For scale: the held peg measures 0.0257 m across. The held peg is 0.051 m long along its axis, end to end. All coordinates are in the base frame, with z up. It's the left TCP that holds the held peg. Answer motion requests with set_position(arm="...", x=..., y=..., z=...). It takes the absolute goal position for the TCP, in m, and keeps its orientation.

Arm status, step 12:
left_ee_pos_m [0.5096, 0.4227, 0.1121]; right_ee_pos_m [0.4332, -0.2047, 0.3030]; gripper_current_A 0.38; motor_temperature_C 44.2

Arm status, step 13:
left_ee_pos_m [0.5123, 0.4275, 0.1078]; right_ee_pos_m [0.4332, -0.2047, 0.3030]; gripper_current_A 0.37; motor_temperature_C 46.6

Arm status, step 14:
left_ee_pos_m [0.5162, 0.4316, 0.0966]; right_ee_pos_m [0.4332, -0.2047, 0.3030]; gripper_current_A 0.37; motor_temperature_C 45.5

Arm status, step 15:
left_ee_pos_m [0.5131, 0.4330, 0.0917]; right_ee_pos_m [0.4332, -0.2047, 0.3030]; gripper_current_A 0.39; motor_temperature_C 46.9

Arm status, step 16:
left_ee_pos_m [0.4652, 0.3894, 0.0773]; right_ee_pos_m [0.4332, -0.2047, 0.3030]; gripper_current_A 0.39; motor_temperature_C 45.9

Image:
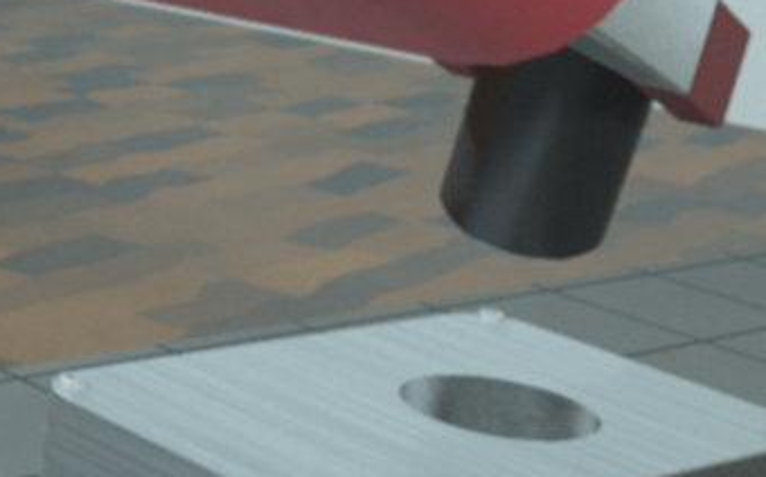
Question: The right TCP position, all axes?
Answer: [0.4332, -0.2047, 0.3030]
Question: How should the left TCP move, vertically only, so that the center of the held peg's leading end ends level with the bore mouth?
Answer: set_position(arm="left", x=0.4652, y=0.3894, z=0.0476)
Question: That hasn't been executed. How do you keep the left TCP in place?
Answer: set_position(arm="left", x=0.4652, y=0.3894, z=0.0773)
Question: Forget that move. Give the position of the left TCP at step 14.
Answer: [0.5162, 0.4316, 0.0966]
